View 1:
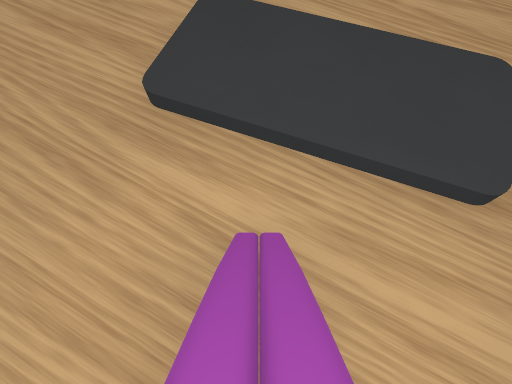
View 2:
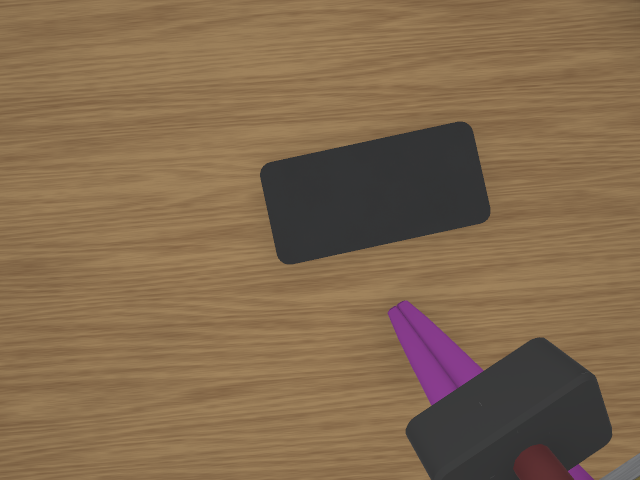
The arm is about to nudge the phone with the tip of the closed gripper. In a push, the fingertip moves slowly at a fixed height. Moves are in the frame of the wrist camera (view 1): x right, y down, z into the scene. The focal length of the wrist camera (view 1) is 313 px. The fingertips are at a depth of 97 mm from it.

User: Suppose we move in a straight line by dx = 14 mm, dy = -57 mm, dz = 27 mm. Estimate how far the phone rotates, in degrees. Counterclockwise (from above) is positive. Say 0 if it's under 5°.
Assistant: -11

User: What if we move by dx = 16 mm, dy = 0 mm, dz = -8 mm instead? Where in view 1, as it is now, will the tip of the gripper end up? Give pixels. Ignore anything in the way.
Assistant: [316, 256]

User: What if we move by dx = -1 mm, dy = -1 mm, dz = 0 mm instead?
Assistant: [256, 248]

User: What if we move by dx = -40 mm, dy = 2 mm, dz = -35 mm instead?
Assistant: [57, 295]
